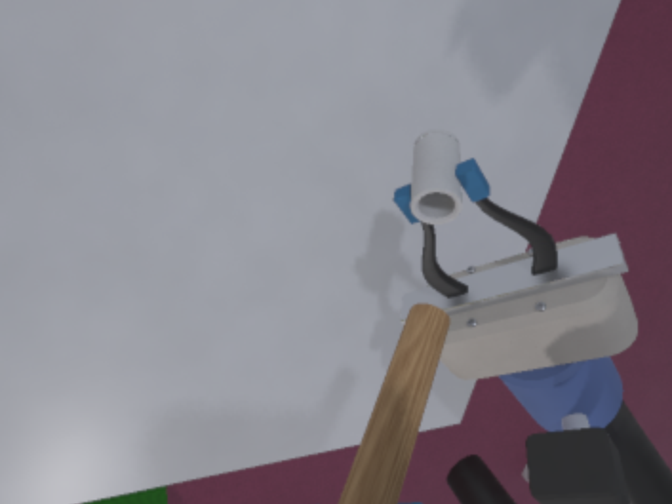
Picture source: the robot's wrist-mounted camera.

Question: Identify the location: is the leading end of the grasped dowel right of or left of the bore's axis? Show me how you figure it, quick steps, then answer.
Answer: Tip at (429, 316), bore at (436, 207)
Gap along the axis ≈ 52.0 mm
Pushed straight in, it lands at (431, 201)
Its miss has a component of 5.3 px left
Scale that way ≈ 2.56 px/mm
Offset = 5.3 / 2.56 = 2.1 mm
So: left

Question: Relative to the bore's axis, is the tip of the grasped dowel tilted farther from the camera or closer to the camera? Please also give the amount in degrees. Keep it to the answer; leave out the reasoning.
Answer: farther, 4°

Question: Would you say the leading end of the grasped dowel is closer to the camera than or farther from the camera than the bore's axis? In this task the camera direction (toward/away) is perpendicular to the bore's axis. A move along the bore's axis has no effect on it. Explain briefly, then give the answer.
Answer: Tip at (429, 316), bore at (436, 207)
Gap along the axis ≈ 52.0 mm
Pushed straight in, it lands at (431, 201)
Its miss has a component of 6.7 px closer to the camera
Scale that way ≈ 1.8 px/mm
Offset = 6.7 / 1.8 = 3.7 mm
So: closer
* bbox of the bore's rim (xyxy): [418, 194, 455, 220]
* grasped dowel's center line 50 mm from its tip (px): (377, 475)
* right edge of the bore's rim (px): (455, 207)
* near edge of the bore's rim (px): (436, 194)
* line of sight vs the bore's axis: 46°
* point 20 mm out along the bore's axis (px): (436, 246)
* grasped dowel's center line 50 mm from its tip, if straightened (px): (427, 489)
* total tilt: 15°
